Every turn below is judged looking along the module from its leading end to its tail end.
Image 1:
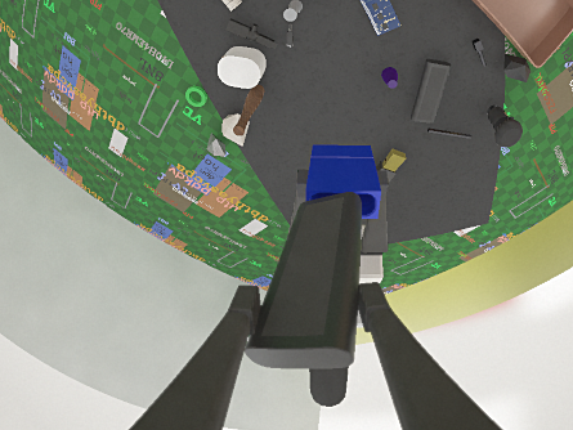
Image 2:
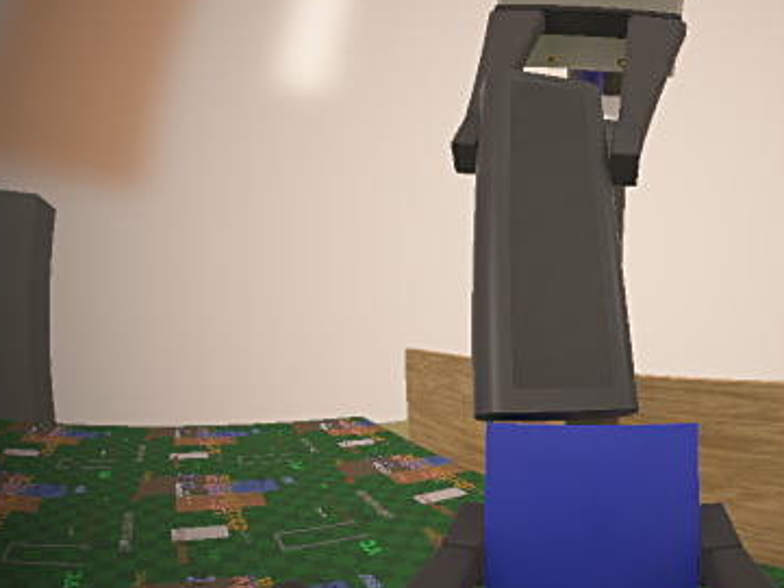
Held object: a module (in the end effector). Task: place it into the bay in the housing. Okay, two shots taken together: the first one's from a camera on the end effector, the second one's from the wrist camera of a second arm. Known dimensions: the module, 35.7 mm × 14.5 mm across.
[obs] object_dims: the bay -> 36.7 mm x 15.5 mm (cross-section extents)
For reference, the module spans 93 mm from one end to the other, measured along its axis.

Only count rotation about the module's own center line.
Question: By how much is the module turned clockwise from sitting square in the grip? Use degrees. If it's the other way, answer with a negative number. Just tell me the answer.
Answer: +19
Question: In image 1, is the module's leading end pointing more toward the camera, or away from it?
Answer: Away
